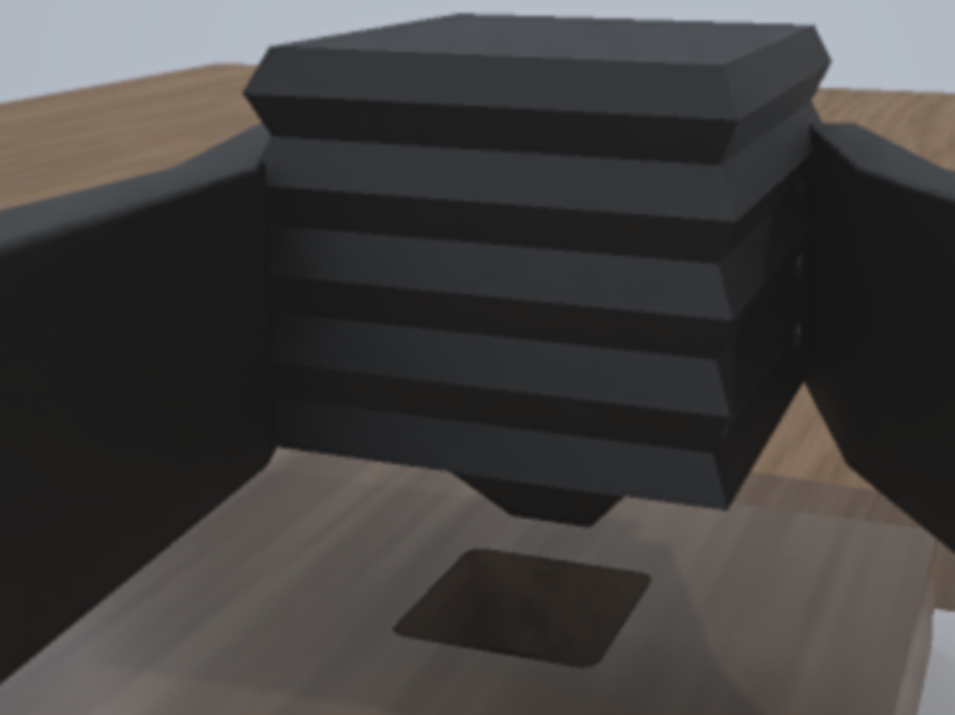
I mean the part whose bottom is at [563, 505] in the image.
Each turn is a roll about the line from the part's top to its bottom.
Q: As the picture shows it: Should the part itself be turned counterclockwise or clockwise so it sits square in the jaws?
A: counterclockwise

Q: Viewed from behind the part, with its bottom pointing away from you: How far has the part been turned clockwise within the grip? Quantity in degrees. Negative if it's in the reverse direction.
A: 19

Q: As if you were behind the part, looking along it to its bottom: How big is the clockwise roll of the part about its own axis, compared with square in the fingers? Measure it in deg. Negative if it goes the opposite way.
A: 19

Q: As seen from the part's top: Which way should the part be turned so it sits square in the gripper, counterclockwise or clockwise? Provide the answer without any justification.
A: counterclockwise
